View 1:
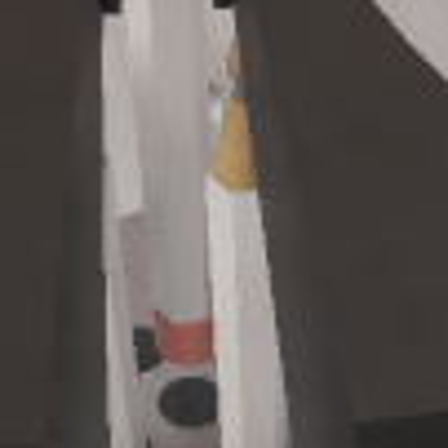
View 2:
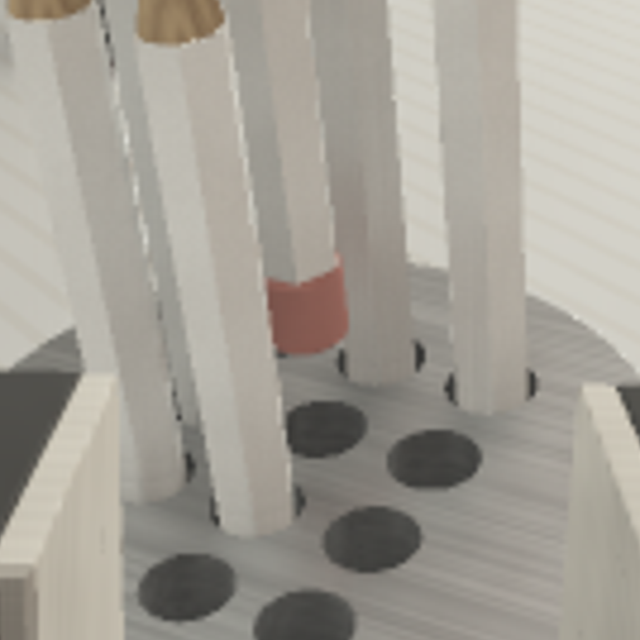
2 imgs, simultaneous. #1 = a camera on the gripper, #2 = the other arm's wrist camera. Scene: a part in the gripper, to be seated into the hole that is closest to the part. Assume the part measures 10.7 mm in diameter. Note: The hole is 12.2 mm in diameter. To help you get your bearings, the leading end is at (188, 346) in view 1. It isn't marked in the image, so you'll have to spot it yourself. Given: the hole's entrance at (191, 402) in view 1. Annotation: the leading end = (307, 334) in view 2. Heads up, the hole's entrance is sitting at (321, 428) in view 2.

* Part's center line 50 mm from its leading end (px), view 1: (172, 110)
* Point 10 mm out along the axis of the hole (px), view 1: (188, 366)
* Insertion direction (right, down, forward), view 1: [0.01, 0.88, 0.47]
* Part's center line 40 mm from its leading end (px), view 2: (268, 40)
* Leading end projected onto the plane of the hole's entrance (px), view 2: (319, 429)
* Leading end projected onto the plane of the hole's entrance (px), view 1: (193, 401)
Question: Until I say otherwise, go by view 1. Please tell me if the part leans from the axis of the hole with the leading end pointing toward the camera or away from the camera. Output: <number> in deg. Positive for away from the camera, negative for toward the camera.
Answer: 0
